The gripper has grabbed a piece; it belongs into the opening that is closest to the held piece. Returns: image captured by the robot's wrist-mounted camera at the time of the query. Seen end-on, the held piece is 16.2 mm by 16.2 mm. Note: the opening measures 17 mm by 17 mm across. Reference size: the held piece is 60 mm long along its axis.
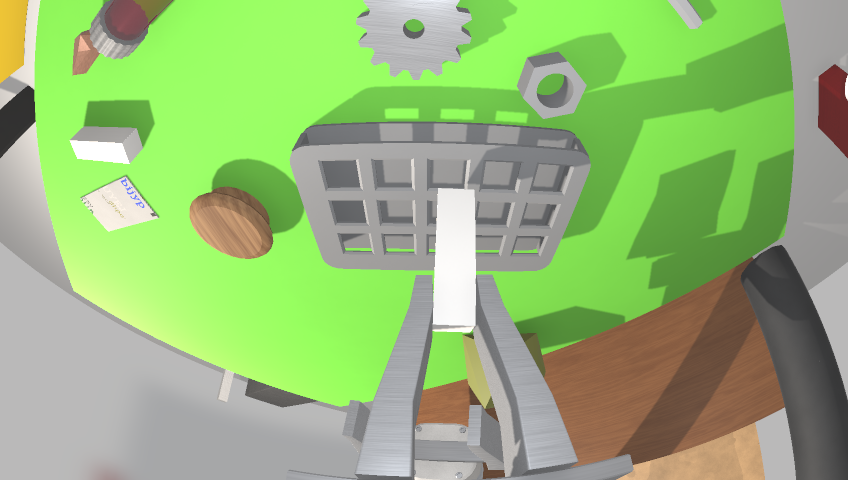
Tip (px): (455, 198)
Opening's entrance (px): (448, 175)
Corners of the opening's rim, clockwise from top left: (430, 161), (467, 161), (464, 189), (429, 188)
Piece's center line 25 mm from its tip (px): (454, 247)
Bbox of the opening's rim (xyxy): [429, 161, 467, 189]
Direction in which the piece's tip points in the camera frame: [0.05, -0.91, 0.41]
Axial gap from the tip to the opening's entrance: 10.5 mm
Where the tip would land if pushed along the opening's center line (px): (454, 183)
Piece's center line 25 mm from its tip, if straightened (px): (457, 239)
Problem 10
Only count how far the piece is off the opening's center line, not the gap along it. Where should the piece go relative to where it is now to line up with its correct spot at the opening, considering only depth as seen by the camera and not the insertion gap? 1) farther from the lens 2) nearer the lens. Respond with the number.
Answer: 2
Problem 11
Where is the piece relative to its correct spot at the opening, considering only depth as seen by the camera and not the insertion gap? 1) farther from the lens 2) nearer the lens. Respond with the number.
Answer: 1
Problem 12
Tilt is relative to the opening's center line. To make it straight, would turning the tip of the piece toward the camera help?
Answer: No
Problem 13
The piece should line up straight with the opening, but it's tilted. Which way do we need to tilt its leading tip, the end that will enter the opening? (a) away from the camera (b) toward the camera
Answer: a
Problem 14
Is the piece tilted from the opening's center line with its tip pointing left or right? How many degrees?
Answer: 3° right
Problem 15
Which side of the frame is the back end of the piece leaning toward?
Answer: Left
